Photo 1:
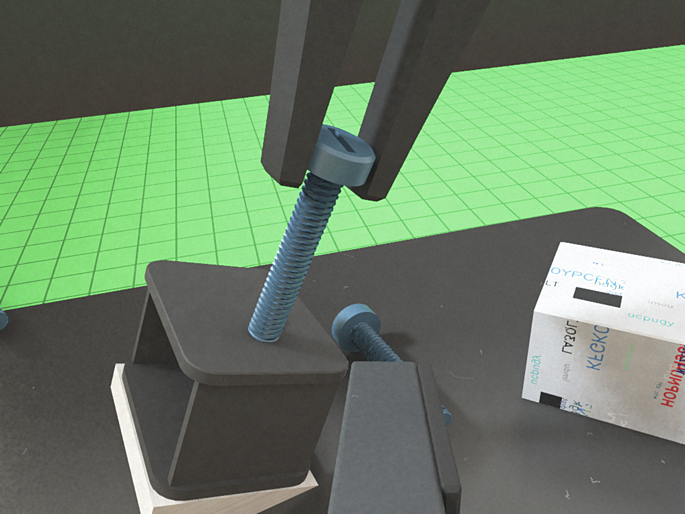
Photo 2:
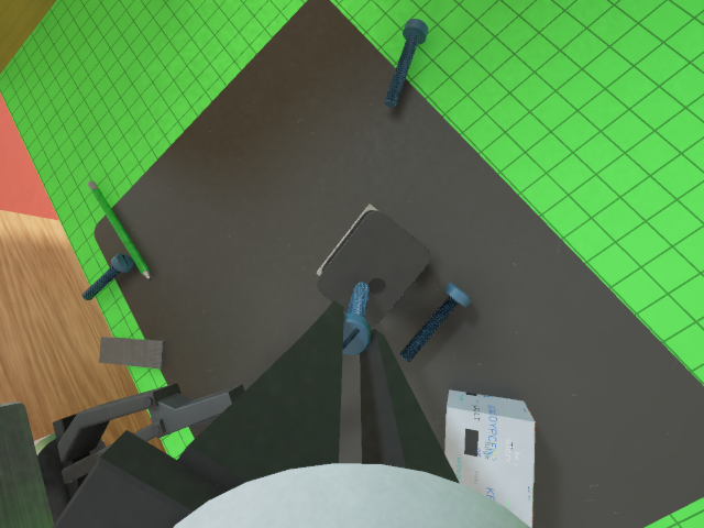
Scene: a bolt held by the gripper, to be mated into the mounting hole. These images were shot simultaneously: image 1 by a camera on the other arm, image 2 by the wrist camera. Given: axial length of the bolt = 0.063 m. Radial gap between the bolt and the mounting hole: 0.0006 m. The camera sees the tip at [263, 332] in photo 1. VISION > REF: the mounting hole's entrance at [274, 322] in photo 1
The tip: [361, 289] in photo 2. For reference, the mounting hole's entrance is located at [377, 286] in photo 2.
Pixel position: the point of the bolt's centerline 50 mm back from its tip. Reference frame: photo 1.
[322, 186]
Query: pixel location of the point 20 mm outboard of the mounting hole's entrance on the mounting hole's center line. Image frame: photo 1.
[292, 265]
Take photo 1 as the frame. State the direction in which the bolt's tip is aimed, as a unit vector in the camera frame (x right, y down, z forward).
[-0.37, 0.80, 0.47]
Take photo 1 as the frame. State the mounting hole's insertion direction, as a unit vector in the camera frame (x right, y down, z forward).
[-0.31, 0.89, 0.33]
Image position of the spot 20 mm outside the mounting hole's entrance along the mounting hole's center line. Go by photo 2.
[379, 294]
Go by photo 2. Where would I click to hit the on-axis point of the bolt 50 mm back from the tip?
[353, 325]
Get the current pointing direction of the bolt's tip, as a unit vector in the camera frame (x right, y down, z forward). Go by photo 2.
[0.12, -0.29, 0.95]
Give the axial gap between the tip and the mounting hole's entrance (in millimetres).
0.9 mm
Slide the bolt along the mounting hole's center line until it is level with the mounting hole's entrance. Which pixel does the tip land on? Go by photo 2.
[361, 288]
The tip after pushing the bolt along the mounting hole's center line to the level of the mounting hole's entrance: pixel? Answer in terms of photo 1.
[262, 335]
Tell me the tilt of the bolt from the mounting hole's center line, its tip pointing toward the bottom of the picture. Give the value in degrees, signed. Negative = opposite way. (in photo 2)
-7
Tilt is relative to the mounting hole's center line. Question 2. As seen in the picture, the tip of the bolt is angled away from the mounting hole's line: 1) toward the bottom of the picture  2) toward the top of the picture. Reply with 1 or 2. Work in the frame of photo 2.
2
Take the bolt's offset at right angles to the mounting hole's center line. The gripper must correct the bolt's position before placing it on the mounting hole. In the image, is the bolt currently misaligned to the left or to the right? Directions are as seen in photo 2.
To the left
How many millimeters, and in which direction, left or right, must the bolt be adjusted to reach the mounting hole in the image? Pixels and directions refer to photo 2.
9.8 mm, right
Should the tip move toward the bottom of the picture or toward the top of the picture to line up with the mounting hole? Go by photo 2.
Up
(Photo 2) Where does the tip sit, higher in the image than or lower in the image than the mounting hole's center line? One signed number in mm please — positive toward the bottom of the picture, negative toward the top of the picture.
+1.7
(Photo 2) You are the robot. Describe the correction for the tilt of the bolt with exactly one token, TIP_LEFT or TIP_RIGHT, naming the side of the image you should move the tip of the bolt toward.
TIP_LEFT
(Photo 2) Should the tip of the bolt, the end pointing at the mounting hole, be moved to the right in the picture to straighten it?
No
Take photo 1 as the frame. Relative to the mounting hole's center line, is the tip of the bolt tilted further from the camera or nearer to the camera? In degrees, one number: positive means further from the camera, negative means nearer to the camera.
+9
